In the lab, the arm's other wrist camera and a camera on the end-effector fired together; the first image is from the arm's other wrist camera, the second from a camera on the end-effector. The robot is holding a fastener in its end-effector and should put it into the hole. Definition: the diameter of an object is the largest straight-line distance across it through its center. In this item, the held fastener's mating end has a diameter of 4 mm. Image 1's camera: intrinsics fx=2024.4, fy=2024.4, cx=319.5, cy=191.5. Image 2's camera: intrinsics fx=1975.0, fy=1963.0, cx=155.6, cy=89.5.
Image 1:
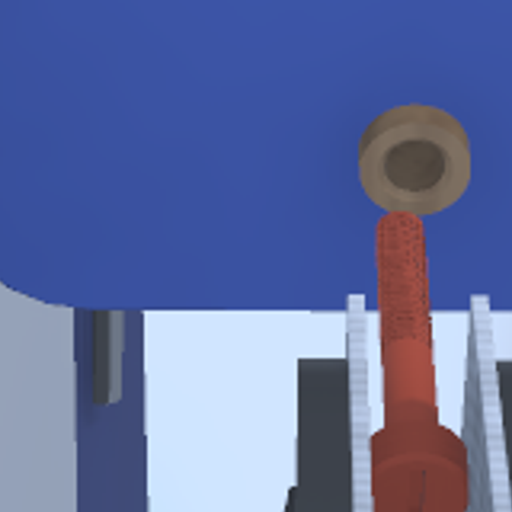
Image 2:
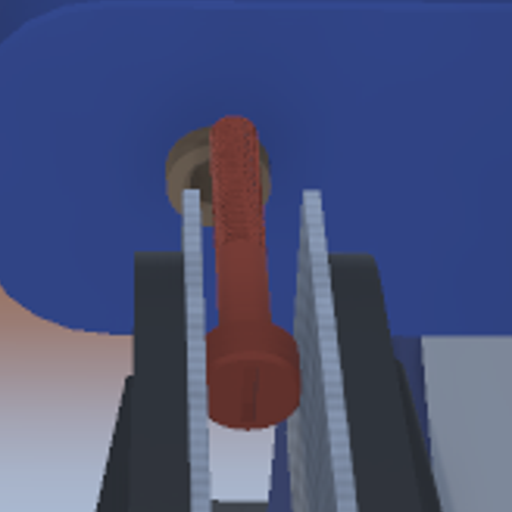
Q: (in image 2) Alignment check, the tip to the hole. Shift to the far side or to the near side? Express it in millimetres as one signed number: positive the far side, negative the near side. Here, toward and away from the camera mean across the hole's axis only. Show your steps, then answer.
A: Image 2: tip at (233, 133), hole at (218, 186)
Image 1: tip at (399, 229), hole at (415, 170)
Let g be the gap along the axis, d the offset away from image 2's camera, and s the offset to the right in image 2
s ≈ 1.5 mm
In image 2 it looks -4.3 mm out along the axis: 0.61 g + 0.79 d - 0.01 s = -4.3
In image 1 it looks 4.6 mm out along the axis: 0.56 g - 0.83 d - 0.02 s = 4.6
Solving: g = 0.1 mm, d = -5.5 mm
=> 5.5
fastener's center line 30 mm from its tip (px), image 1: (415, 485)
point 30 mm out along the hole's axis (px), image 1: (434, 421)
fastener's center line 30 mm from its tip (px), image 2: (248, 382)
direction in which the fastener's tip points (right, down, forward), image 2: [0.00, -0.57, 0.82]
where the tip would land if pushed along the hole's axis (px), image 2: (233, 132)
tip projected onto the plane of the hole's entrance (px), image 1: (399, 228)
